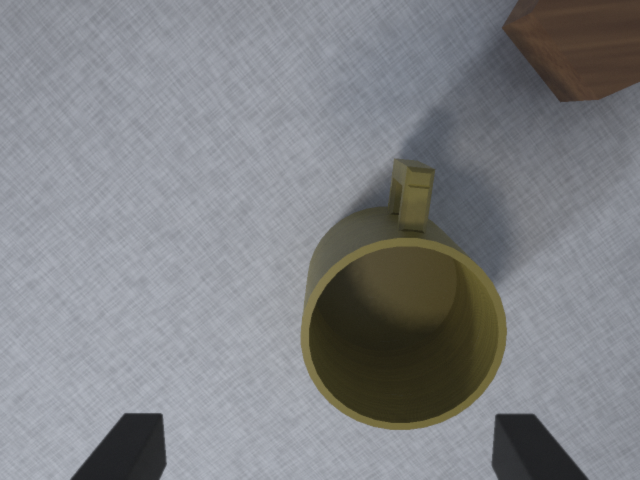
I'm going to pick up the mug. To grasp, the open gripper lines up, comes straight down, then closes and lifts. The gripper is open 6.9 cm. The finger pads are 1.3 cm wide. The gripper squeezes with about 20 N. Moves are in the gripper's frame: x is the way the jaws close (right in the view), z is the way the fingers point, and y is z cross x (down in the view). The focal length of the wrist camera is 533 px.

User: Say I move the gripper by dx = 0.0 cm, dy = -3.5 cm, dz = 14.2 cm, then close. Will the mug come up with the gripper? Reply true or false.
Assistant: false
